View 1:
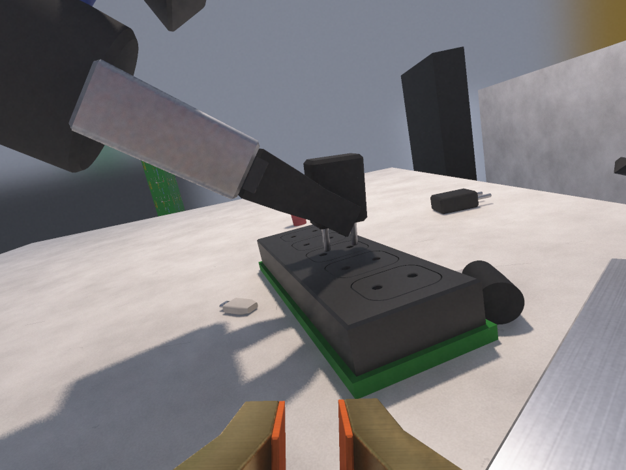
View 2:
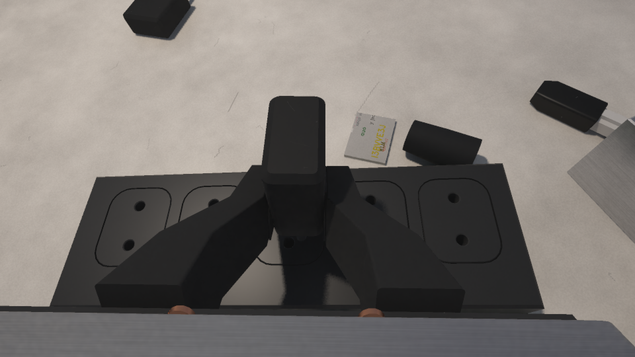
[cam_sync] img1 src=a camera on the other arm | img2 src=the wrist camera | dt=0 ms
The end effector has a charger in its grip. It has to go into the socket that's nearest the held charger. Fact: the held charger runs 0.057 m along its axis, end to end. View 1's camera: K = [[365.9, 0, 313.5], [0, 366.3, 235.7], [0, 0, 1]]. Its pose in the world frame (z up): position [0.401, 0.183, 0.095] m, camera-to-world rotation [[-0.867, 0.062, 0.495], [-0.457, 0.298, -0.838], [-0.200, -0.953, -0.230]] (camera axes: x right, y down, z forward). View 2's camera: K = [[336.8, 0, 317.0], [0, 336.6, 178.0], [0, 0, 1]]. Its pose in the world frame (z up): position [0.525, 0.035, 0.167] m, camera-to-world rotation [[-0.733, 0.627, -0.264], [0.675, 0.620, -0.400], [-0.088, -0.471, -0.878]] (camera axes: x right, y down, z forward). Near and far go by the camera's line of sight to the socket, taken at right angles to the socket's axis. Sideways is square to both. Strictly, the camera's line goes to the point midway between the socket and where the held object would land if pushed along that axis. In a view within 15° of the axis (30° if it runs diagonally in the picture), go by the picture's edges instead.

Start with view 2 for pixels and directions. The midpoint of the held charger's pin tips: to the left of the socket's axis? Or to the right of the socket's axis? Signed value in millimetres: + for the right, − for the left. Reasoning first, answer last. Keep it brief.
Bottom at (302, 216), socket at (289, 221)
Gap along the axis ≈ 2.9 mm
Pushed straight in, it lands at (303, 218)
Its miss has a component of 13.6 px to the right
Scale that way ≈ 2.27 px/mm
Offset = 13.6 / 2.27 = 6.0 mm
Final answer: 6.0
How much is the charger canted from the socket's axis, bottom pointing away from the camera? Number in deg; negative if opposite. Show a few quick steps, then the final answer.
Bottom at (302, 216)
50 mm back along its center line: (296, 146)
If it were straight, that would be at (281, 155)
The difference has a component of 4.0 px further from the camera
At about 2.71 px/mm, that's 4.0 / 2.71 = 1.5 mm
Its top leans asin(1.5 / 50) = 2° that way, so its bottom points nearer to the camera
Final answer: -2
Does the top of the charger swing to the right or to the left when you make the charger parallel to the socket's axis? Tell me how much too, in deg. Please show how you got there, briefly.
Bottom at (302, 216)
50 mm back along its center line: (296, 146)
If it were straight, that would be at (281, 155)
The difference has a component of 17.2 px to the right
At about 3.25 px/mm, that's 17.2 / 3.25 = 5.3 mm
Its top leans asin(5.3 / 50) = 6° that way, so its bottom points to the left
Final answer: Left, 6 degrees
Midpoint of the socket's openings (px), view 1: (336, 250)
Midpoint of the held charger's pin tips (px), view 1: (341, 247)
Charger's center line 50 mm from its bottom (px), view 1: (333, 168)
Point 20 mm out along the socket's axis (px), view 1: (330, 221)
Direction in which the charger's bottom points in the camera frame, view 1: [0.11, 0.95, 0.29]
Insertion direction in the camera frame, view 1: [0.20, 0.95, 0.23]
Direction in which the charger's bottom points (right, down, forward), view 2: [0.00, 0.53, 0.85]
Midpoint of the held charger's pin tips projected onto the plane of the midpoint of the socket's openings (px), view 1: (342, 251)
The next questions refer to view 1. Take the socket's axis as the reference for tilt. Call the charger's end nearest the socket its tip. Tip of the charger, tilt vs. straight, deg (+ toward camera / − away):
-3°
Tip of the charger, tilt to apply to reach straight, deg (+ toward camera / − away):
3°
